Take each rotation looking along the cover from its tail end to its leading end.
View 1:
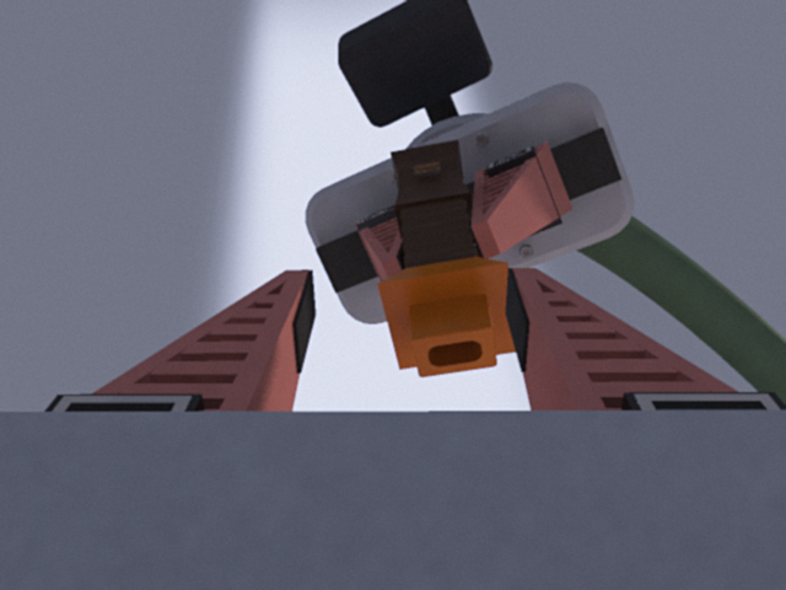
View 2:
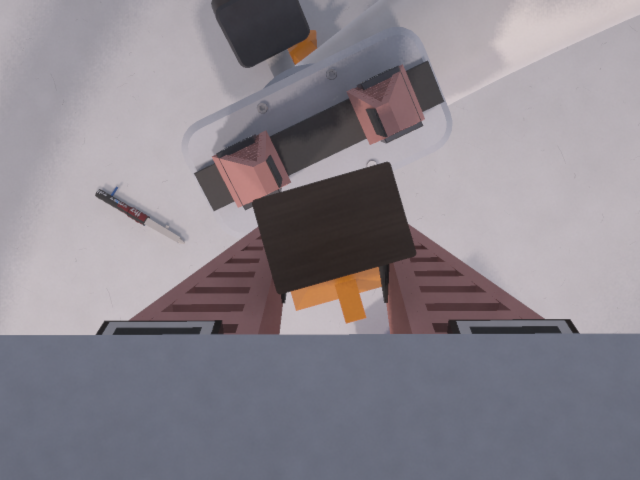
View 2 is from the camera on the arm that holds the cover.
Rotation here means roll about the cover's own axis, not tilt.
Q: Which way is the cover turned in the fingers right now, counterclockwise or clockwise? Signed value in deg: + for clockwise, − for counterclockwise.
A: -15.5
